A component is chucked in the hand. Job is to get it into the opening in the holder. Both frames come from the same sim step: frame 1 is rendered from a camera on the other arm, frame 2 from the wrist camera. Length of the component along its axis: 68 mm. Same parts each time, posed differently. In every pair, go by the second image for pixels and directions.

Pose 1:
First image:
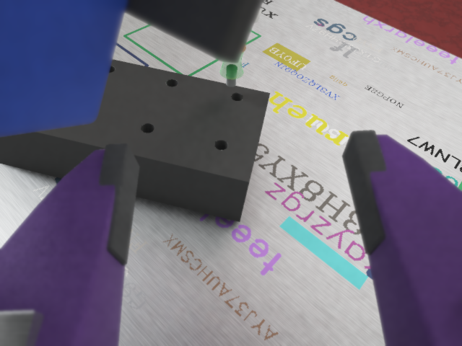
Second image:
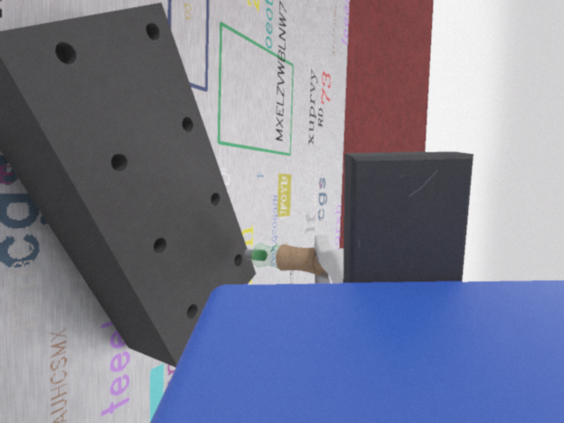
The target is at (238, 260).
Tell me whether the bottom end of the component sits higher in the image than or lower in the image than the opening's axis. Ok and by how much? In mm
4.0 mm higher

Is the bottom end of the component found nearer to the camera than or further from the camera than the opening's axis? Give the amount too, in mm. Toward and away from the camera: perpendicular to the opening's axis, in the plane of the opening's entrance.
2.0 mm nearer

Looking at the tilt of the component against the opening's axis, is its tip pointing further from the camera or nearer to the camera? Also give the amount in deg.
2° further

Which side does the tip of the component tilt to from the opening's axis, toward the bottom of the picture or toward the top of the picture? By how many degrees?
3° down
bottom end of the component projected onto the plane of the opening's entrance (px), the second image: (237, 252)

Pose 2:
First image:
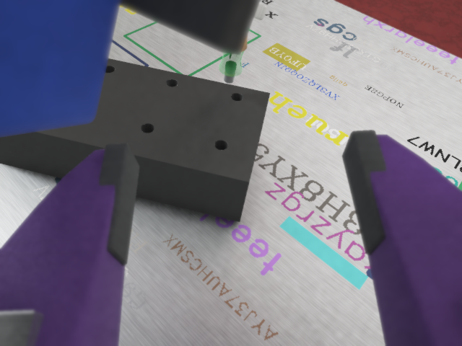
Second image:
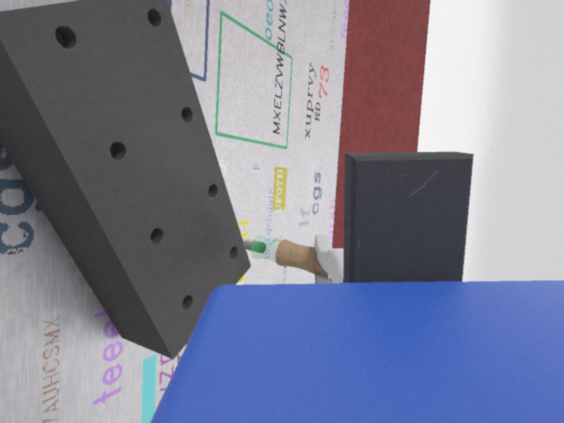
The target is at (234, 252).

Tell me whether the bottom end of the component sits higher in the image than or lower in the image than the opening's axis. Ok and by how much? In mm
5.4 mm higher

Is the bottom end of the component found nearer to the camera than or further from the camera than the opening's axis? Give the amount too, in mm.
2.8 mm nearer

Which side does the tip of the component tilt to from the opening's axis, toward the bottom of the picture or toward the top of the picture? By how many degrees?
3° up
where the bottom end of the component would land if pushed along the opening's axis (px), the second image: (232, 241)

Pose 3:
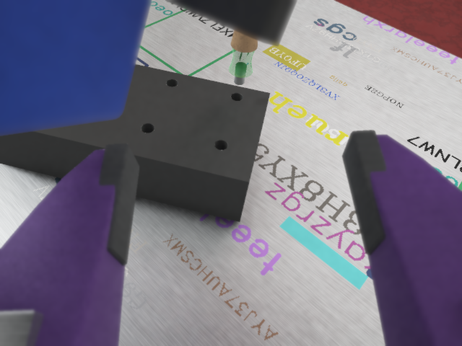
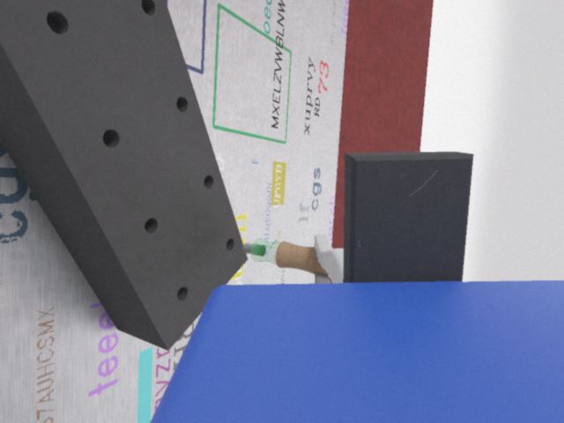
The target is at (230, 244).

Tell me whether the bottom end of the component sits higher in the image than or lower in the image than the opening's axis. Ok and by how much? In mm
0.0 mm

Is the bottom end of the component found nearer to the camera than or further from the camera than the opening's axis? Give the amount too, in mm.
0.0 mm

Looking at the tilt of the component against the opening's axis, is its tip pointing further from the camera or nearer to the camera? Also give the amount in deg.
0°

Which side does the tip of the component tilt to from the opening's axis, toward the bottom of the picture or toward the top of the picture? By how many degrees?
0°
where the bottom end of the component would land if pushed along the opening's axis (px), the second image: (230, 244)

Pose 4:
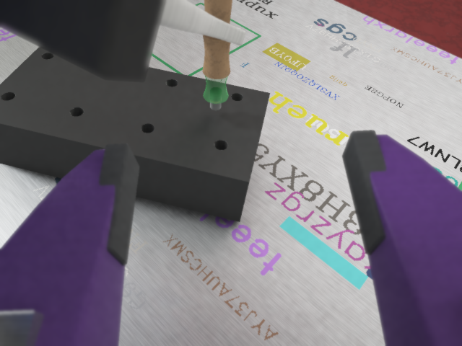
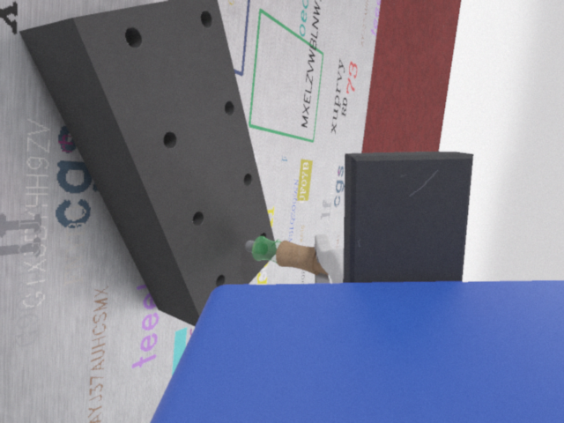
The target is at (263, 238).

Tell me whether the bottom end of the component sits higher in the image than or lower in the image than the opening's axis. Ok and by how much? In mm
5.9 mm lower

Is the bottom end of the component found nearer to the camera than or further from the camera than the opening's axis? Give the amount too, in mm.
18.0 mm nearer

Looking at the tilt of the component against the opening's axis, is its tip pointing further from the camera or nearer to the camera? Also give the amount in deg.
2° further

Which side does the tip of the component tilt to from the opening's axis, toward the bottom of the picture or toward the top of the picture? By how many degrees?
2° down
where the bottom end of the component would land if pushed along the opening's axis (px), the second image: (241, 244)

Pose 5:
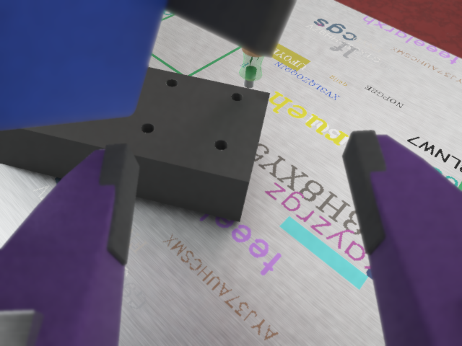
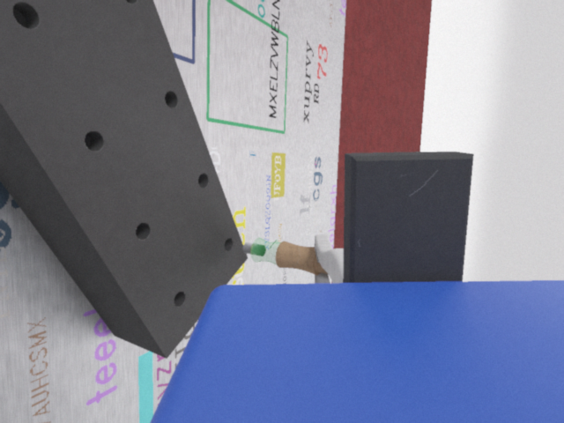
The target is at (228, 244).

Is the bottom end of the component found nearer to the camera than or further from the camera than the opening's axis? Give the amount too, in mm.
7.0 mm further

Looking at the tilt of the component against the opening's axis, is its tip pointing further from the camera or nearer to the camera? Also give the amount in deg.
0°

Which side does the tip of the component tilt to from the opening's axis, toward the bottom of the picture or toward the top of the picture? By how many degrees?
0°
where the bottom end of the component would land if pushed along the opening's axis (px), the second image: (237, 246)

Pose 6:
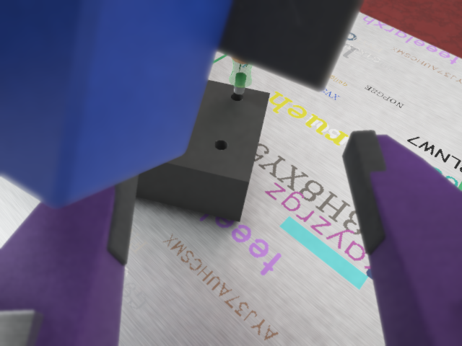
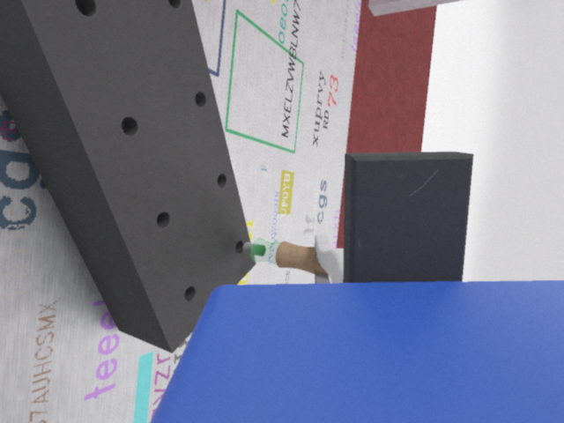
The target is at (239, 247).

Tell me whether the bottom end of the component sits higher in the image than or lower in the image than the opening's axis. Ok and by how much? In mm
0.5 mm higher

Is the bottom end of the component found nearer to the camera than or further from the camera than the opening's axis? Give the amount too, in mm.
1.4 mm further

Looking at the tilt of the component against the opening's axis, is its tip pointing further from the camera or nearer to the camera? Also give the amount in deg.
0°

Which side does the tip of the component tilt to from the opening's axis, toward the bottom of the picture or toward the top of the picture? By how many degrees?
0°
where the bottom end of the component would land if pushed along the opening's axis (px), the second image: (241, 246)
